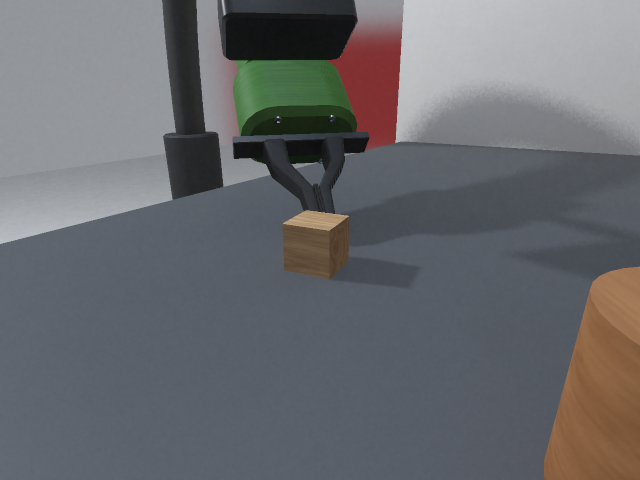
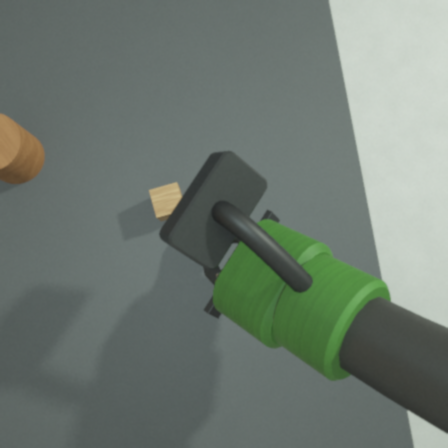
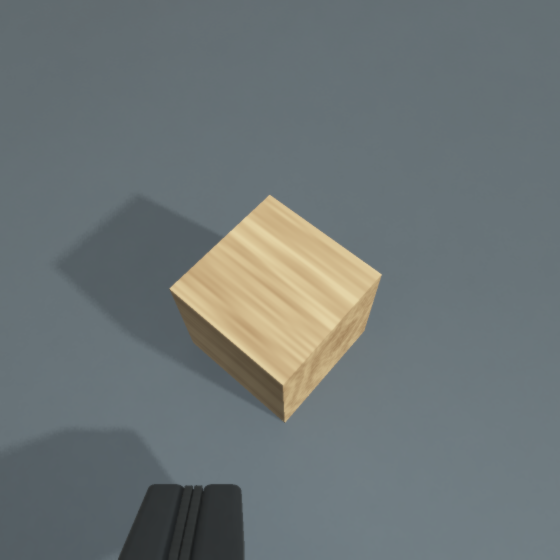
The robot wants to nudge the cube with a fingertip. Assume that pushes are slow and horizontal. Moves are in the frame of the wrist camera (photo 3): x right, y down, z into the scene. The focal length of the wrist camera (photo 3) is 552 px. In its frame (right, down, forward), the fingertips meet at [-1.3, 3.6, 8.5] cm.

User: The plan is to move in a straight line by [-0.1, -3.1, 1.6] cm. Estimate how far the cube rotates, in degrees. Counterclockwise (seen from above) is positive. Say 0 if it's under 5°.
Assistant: -32

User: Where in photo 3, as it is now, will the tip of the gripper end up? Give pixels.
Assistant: [206, 306]

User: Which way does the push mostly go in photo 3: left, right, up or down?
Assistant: up

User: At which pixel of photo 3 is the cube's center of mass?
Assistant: [277, 312]
